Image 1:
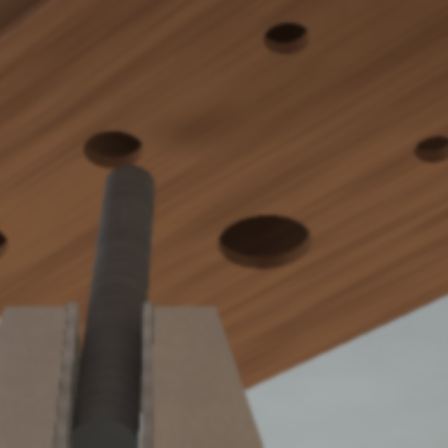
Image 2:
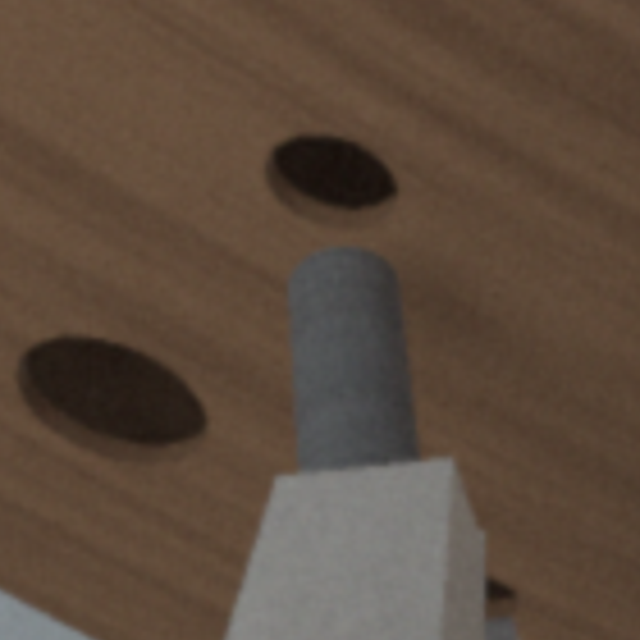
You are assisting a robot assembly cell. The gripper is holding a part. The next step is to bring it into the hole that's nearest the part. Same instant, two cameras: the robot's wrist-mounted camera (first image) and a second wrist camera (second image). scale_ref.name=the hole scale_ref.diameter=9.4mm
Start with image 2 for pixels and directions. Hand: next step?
Swing the part's rear end 14 degrees left and 10 degrees away from the camera, pivoting on its leading end. Shift the part 3.0 mm left and 1.6 mm toward the camera. Then slide it straight in.
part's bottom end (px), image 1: [130, 186]
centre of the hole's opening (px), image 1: [113, 150]
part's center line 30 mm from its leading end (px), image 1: [112, 365]
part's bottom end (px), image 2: [343, 287]
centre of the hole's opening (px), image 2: [330, 182]
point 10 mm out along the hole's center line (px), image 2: [295, 286]
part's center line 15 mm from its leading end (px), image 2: [357, 445]
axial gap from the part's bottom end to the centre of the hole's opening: 7.4 mm
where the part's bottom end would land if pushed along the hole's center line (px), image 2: [367, 210]
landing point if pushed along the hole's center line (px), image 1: [131, 142]
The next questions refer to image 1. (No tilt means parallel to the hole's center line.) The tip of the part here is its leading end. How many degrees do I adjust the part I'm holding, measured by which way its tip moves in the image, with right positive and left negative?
-3°
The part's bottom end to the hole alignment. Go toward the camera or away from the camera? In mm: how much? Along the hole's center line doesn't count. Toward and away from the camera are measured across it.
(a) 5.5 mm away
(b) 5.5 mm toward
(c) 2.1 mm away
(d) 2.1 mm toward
c
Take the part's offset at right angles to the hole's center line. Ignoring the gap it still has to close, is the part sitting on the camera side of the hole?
Yes
